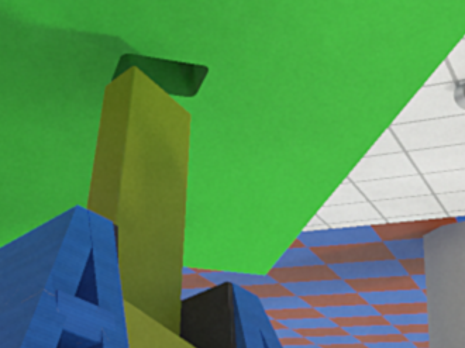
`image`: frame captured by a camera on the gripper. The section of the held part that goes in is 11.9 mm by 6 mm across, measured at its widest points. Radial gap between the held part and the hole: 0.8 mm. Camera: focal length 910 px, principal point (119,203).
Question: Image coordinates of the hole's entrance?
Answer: (159,76)

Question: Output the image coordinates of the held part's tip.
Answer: (148,101)

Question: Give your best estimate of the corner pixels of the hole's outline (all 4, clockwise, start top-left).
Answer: (122,52), (211,66), (194,98), (109,85)

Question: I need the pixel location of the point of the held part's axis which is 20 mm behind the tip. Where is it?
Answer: (137,204)

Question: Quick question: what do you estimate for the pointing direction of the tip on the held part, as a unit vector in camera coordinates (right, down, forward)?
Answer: [0.09, -0.73, 0.68]

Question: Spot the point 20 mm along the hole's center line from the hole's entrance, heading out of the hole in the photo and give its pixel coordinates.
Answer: (166,187)

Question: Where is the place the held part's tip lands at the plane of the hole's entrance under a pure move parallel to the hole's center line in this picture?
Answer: (146,62)

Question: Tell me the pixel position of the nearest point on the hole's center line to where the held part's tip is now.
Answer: (162,115)

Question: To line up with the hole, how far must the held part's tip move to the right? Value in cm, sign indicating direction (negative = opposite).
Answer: 0.18

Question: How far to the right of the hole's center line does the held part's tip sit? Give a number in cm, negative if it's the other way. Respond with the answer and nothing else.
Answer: -0.18

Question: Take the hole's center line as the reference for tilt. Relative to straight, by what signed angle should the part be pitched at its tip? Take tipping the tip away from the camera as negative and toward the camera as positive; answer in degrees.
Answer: +11°

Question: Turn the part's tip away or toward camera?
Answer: toward

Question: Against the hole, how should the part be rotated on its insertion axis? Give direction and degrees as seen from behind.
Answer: Anticlockwise 30°

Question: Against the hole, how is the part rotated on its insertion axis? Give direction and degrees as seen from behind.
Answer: Clockwise 30°

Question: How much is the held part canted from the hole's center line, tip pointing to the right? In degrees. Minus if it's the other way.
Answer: 6

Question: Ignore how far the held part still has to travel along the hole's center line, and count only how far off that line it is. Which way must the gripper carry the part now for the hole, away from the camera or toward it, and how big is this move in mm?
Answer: Away from the camera, 3.3 mm.

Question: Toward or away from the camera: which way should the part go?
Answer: Away from the camera
